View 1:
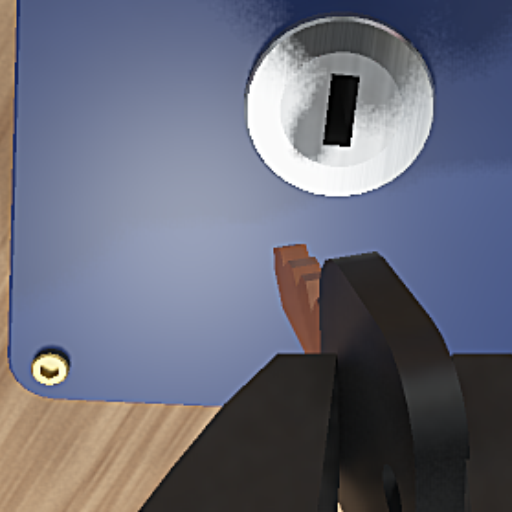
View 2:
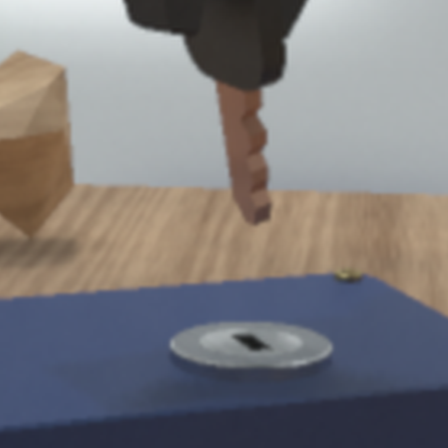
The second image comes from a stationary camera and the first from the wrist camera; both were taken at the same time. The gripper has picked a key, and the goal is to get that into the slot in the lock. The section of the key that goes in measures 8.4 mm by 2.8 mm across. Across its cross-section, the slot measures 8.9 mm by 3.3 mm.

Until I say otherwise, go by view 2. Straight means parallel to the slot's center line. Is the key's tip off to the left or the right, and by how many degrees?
The right, 10°
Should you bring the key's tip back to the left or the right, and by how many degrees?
The left, 10°
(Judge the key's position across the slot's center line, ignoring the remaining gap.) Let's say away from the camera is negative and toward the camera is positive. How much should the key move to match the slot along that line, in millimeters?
+12.9 mm
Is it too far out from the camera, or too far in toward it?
Too far out from the camera, 12.9 mm.
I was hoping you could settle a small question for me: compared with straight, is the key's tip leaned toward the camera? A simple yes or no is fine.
No
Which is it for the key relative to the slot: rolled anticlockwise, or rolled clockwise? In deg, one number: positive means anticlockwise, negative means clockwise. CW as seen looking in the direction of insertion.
8
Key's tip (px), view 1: [286, 256]
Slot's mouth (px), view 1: [341, 110]
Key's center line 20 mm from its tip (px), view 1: [339, 350]
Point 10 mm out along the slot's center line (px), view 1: [346, 142]
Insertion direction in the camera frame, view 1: [-0.11, -0.31, 0.95]
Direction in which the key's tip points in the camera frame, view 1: [-0.33, -0.24, 0.91]
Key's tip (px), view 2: [258, 220]
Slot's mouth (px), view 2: [251, 342]
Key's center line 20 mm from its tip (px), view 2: [238, 84]
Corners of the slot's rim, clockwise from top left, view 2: [228, 335], [250, 333], [273, 349], [251, 351]
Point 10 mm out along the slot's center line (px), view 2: [253, 272]
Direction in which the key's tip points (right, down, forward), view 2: [0.18, 0.83, 0.52]
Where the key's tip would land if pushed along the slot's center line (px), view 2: [254, 318]
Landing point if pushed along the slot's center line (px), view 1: [286, 198]
